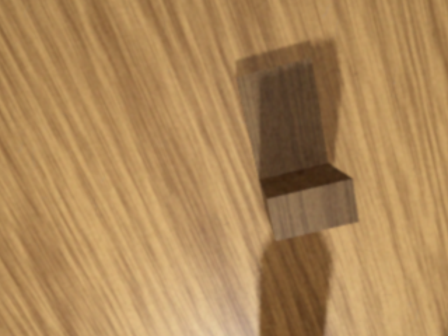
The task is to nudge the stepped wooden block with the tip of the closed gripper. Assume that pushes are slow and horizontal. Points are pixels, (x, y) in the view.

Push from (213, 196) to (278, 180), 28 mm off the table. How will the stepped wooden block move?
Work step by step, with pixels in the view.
In the view, it goes mostly right.
The center of mass is at (297, 175).
The push's line passes through the center of mass.
Pushing right, through the center of mass, slides it with almost no turn.
Answer: It slides along with almost no turn.
